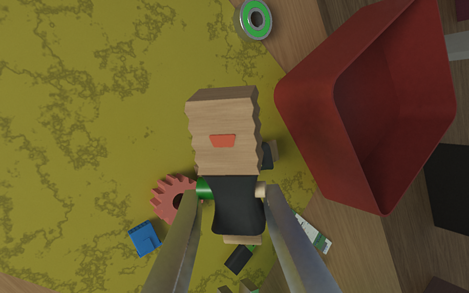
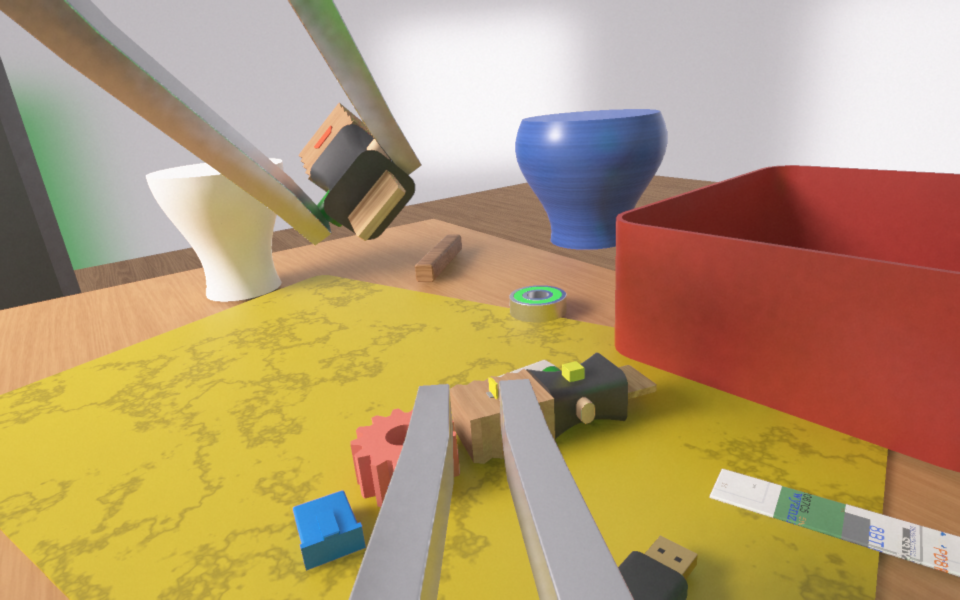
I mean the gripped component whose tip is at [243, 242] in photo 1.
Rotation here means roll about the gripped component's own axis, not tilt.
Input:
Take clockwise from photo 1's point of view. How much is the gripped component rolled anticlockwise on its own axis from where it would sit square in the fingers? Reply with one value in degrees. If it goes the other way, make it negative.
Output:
-12.7
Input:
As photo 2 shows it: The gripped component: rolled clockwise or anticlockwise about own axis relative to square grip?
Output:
Anticlockwise
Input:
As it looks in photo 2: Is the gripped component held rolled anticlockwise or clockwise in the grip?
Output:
Anticlockwise
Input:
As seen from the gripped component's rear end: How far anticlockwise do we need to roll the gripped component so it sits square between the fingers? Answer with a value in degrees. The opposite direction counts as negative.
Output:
12.7
